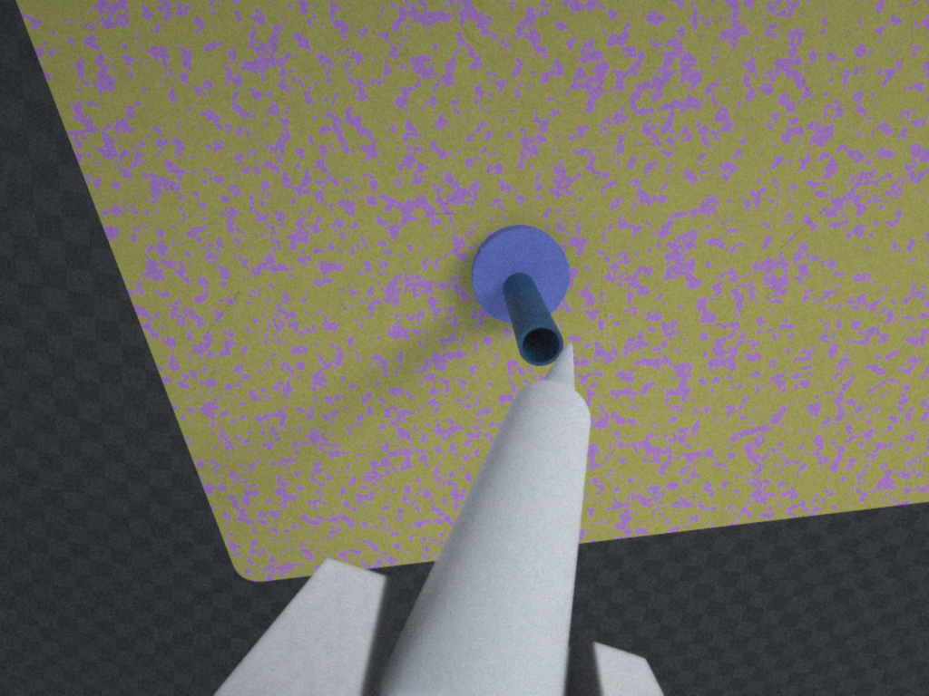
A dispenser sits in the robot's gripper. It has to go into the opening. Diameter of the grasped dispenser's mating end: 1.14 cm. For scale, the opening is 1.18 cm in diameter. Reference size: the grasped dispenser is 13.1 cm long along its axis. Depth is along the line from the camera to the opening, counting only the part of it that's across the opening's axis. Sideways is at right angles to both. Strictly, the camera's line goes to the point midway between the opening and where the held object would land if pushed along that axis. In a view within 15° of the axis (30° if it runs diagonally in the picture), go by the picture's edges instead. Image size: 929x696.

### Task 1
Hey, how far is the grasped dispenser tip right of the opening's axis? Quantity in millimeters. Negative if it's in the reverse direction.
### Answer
8

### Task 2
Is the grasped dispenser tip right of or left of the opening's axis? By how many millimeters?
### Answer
right, 8 mm

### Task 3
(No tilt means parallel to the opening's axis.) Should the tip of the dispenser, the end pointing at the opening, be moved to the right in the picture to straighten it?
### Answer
No

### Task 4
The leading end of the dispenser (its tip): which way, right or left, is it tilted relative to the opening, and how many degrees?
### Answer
Right, 12°

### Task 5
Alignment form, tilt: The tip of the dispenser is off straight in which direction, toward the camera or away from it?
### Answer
The tip is off straight by 10° away from the camera.

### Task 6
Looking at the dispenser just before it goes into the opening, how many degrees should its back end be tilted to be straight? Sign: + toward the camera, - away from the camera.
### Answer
-10°

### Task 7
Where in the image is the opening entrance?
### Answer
(540, 345)

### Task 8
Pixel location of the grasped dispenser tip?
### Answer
(569, 346)

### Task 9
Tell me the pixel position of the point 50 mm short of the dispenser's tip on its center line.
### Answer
(551, 409)

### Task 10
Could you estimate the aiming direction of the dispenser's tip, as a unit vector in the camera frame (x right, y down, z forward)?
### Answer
[0.27, -0.27, 0.92]

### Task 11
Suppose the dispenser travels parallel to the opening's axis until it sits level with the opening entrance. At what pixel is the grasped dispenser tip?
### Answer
(568, 345)
